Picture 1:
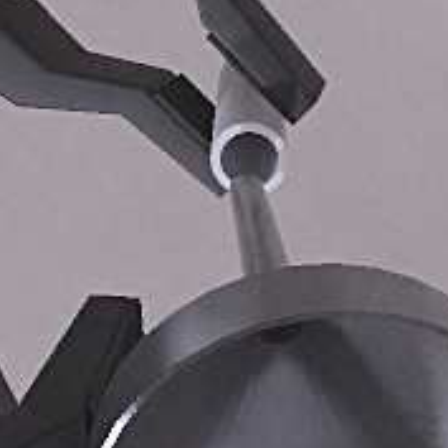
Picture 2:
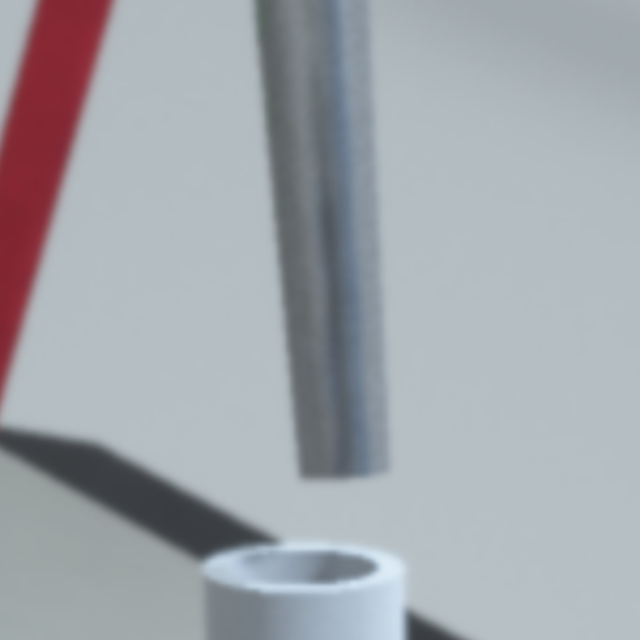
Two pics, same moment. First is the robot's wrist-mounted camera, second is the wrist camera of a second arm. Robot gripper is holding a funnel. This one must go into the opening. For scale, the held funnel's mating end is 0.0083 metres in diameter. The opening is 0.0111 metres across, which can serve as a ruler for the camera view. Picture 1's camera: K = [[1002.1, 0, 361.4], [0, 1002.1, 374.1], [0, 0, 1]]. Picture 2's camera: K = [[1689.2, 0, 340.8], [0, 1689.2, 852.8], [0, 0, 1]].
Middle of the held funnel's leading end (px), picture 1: [246, 191]
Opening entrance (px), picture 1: [249, 160]
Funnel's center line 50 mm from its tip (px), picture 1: [280, 330]
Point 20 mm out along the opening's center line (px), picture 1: [249, 204]
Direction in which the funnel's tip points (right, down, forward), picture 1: [-0.19, -0.55, 0.81]
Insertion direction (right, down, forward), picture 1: [-0.09, -0.55, 0.83]
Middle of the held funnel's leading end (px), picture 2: [345, 474]
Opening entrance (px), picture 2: [302, 566]
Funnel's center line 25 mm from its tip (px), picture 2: [318, 95]
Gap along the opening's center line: 6.2 mm
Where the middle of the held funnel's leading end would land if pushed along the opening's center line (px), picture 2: [345, 560]
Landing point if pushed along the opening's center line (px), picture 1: [247, 178]
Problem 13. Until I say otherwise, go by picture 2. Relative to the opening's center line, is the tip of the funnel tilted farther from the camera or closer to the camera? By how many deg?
Closer, 4°
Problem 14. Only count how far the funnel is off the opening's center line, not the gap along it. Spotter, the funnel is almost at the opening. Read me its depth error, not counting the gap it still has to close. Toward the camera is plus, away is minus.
-2.1 mm
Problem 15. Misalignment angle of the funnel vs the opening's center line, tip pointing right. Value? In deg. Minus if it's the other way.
4
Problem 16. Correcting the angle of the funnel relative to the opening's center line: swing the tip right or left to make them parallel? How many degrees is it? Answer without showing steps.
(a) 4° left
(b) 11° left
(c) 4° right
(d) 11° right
a
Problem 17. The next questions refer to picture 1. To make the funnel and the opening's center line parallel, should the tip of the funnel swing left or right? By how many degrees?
Right, 6°
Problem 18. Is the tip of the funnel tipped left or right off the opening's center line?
Left
